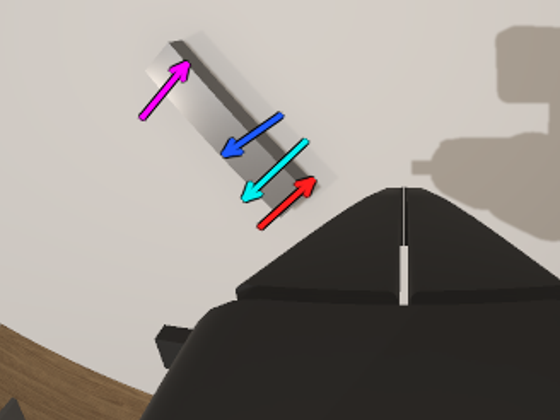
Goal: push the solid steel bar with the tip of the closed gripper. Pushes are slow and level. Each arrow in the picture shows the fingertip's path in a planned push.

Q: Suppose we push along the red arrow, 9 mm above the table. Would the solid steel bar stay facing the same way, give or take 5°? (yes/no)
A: no
